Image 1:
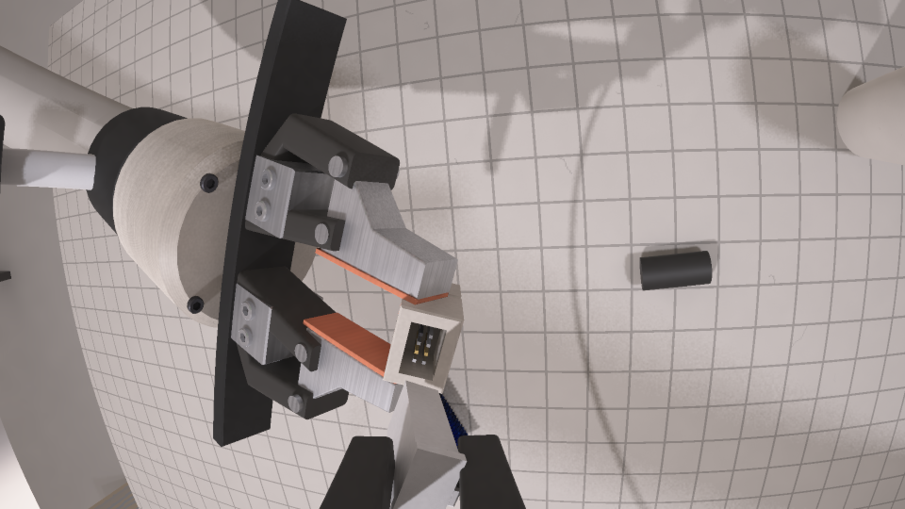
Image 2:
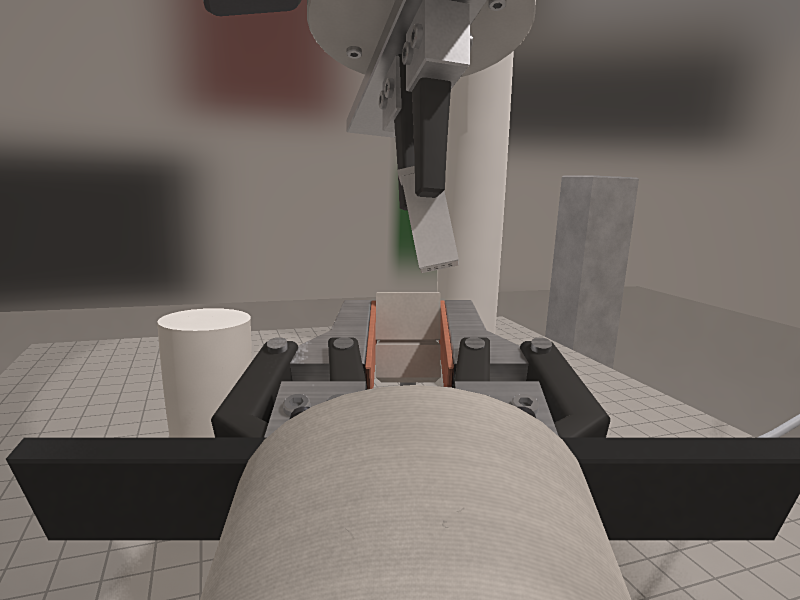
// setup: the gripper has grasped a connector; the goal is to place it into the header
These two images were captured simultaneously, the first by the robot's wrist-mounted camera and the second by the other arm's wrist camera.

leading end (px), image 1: (412, 409)
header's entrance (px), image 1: (422, 352)
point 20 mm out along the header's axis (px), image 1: (417, 405)
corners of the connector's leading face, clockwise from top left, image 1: (405, 379), (437, 389), (418, 438), (386, 429)
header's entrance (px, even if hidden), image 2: (407, 294)
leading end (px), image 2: (439, 267)
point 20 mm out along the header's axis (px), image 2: (407, 223)
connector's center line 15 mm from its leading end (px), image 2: (429, 216)
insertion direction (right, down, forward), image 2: [0.00, 1.00, -0.08]
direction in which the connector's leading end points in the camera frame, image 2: [0.18, 0.97, -0.15]
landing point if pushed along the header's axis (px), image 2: (439, 294)
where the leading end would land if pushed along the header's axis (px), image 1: (414, 390)
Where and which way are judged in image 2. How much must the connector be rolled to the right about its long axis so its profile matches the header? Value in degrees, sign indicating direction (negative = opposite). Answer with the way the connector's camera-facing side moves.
+7
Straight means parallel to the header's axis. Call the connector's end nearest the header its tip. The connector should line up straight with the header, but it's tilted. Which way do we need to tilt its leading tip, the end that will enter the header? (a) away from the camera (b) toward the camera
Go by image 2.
a
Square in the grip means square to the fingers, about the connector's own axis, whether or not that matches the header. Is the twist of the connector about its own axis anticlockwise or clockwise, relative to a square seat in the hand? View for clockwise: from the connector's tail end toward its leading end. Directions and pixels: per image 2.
clockwise
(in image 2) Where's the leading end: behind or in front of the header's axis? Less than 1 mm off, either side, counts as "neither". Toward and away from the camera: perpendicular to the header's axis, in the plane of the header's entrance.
neither
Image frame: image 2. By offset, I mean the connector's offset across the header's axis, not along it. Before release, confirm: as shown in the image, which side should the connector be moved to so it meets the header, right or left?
Left
